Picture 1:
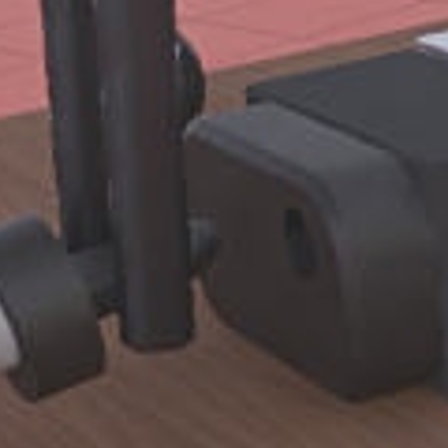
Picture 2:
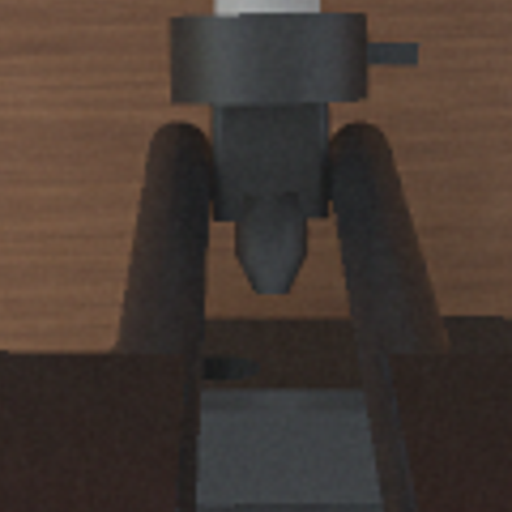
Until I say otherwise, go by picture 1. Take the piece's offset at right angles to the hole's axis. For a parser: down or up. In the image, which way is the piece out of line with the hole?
up

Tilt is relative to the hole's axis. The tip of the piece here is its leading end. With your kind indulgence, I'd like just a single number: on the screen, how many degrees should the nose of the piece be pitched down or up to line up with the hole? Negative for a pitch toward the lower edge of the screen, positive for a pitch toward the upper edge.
-7°

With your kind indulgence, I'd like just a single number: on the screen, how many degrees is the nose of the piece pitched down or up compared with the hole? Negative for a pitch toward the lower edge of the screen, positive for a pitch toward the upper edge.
+7°

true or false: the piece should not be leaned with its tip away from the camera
false

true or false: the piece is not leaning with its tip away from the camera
true

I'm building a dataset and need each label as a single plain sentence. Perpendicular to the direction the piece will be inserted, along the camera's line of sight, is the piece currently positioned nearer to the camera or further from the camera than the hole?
It is positioned further from the camera.

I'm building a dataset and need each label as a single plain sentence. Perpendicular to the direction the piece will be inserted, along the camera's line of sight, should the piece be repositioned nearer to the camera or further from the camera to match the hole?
It should be repositioned nearer to the camera.
